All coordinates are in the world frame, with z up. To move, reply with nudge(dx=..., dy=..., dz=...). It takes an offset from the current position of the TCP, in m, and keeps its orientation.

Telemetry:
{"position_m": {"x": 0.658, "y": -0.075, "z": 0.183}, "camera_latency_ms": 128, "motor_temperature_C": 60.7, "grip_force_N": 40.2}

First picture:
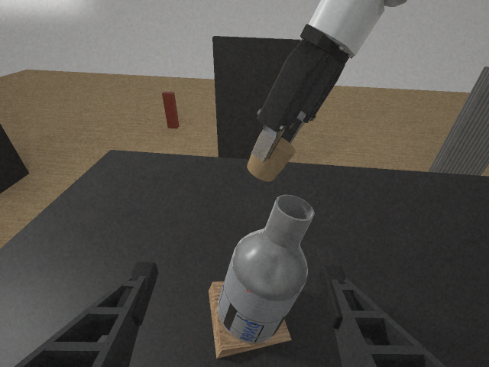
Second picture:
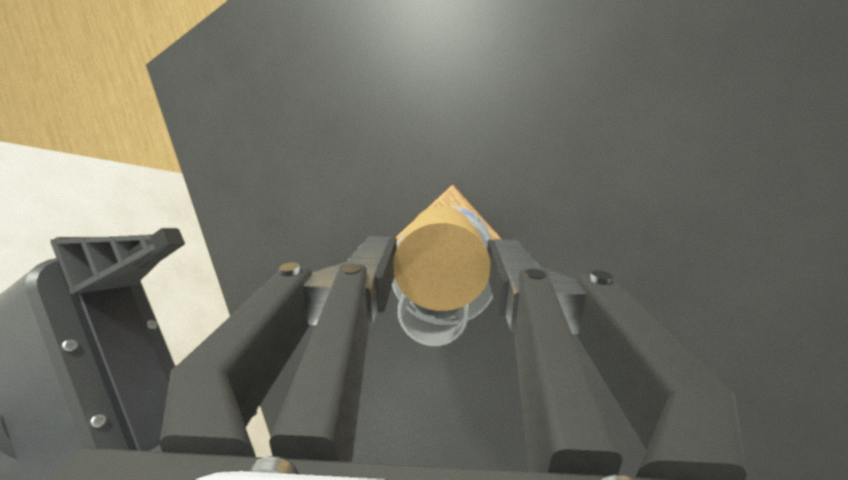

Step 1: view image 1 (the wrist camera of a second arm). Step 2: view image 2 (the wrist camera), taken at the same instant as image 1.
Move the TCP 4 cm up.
nudge(dx=0.000, dy=0.000, dz=0.040)
